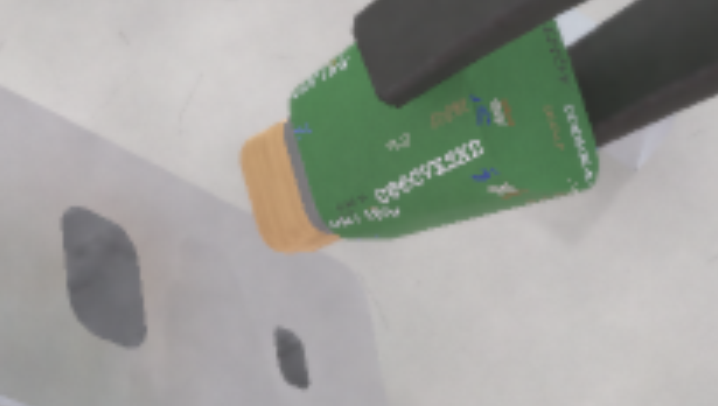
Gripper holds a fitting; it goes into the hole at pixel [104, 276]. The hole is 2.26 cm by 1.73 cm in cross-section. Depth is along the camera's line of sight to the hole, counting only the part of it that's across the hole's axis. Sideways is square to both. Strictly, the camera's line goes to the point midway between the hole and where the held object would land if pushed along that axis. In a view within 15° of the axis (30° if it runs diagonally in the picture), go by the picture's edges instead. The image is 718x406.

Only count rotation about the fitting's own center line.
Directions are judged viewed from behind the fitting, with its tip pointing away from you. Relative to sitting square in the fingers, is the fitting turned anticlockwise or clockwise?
Anticlockwise
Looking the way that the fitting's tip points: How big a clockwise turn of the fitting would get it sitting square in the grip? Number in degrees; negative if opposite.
13
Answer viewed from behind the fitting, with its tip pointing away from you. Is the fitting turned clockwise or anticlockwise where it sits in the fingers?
Anticlockwise
